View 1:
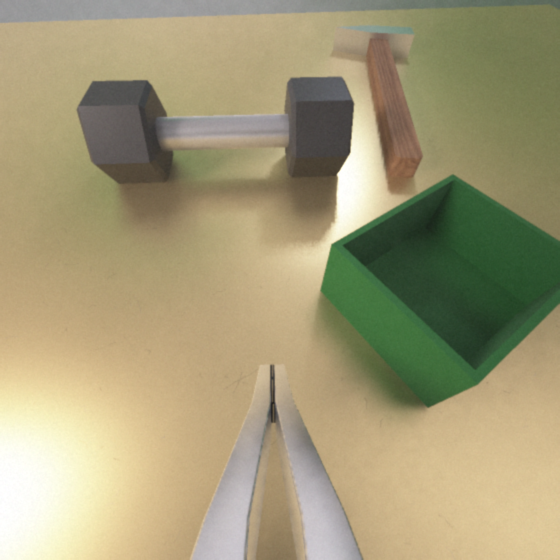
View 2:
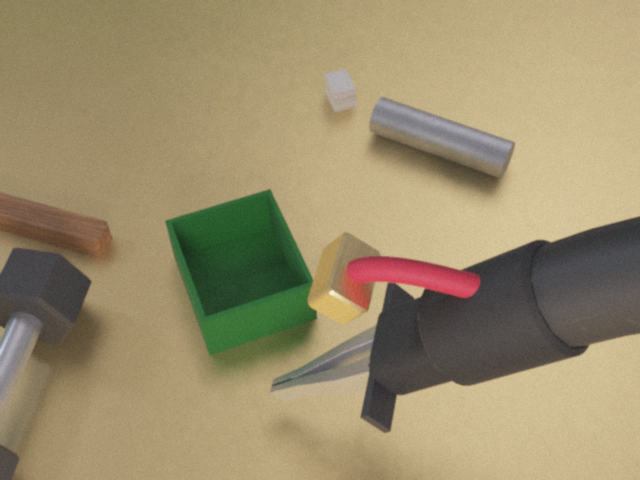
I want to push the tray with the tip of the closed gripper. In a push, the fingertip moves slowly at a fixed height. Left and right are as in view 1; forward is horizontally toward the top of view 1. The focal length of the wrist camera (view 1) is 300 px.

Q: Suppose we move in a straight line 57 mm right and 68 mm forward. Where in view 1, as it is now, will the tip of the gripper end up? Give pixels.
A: [372, 260]

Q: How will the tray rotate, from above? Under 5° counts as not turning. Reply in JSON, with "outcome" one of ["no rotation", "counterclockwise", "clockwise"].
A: {"outcome": "clockwise"}
